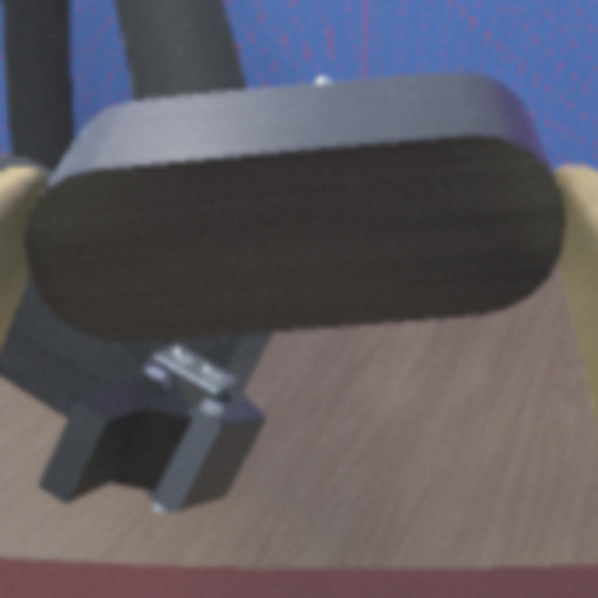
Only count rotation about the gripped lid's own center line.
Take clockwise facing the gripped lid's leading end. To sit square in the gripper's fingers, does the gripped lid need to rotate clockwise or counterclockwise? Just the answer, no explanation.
Counterclockwise
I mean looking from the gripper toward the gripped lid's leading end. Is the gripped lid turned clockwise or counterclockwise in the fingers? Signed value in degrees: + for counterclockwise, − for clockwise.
+5
